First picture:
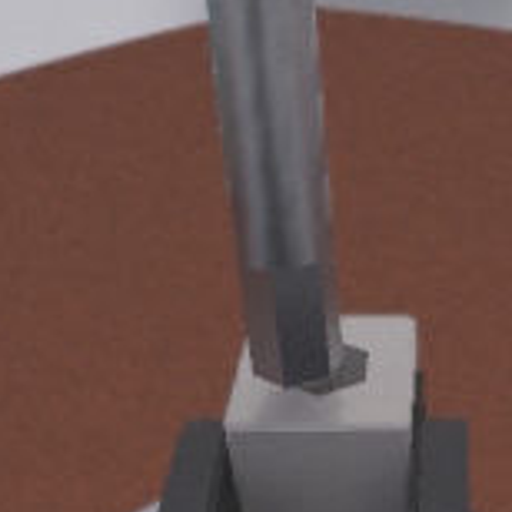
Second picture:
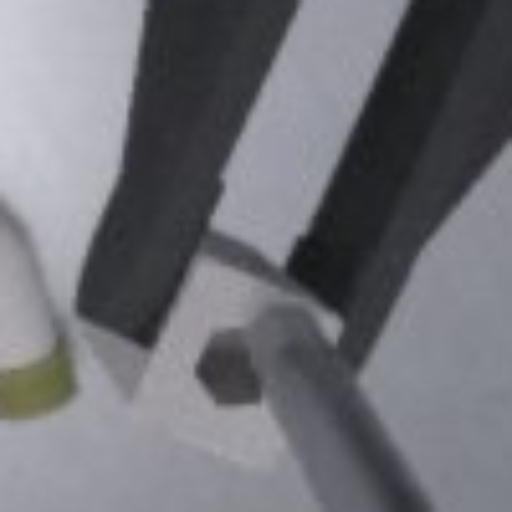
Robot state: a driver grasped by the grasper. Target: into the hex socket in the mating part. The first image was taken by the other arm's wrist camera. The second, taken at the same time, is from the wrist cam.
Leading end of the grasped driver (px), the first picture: (299, 370)
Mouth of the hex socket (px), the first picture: (324, 366)
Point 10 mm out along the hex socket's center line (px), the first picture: (314, 261)
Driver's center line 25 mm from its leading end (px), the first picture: (264, 51)
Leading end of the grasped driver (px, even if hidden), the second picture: (280, 336)
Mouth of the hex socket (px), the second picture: (238, 366)
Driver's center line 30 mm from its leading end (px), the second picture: (362, 481)
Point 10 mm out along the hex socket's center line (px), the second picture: (264, 395)
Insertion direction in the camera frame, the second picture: [-0.25, -0.21, 0.95]
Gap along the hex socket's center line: 0.3 cm
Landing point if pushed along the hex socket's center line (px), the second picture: (273, 329)
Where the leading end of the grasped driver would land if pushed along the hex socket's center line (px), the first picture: (302, 398)
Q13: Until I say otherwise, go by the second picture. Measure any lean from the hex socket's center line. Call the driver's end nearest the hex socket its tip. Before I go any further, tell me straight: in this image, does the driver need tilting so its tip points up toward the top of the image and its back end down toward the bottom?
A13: No
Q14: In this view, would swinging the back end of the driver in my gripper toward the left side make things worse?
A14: Yes
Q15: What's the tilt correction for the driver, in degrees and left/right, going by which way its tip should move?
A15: 1.9° left
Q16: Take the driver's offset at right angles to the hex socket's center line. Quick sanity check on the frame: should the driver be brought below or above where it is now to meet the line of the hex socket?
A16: Below
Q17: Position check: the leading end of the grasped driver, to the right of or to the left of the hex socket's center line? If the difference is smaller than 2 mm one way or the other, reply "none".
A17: Right
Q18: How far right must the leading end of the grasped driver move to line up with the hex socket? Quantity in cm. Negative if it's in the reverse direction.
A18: -0.3
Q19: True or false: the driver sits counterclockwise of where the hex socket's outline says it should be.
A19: False.
